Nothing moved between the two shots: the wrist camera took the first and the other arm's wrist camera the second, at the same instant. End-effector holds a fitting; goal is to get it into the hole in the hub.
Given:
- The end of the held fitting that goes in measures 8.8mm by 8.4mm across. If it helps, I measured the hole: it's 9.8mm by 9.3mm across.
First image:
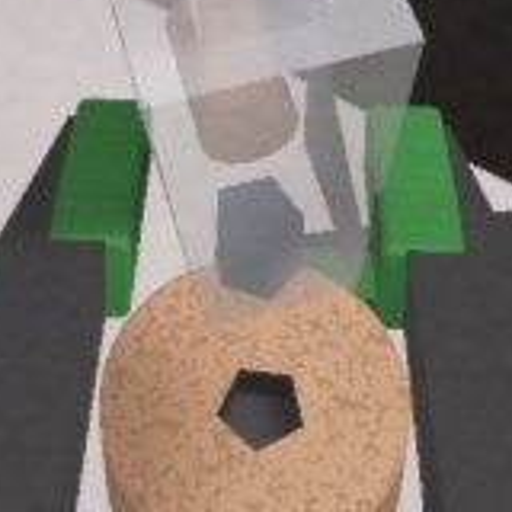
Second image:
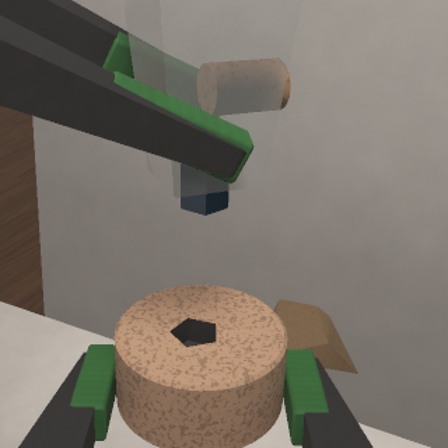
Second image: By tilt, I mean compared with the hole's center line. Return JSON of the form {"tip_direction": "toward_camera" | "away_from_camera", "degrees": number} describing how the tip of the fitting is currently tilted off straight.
{"tip_direction": "toward_camera", "degrees": 3}
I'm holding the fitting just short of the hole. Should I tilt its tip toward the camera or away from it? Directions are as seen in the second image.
Away from the camera.
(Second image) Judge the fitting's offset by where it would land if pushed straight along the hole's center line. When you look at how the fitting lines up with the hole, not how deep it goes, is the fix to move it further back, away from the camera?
No
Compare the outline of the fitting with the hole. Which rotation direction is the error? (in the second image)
Counterclockwise
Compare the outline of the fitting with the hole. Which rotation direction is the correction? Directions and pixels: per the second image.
Clockwise
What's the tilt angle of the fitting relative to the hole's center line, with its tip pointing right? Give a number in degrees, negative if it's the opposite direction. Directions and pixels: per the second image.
0
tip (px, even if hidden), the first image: (258,262)
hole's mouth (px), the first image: (261,407)
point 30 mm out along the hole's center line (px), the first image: (265,262)
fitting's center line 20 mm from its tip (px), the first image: (251,145)
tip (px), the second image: (203,205)
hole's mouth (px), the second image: (195,332)
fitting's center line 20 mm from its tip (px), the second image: (206,100)
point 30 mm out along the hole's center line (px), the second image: (197,196)
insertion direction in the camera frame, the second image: [-0.02, 0.91, 0.41]
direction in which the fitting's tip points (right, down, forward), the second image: [-0.02, 0.93, 0.37]
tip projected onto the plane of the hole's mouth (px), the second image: (200,330)
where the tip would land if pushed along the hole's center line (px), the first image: (255,396)
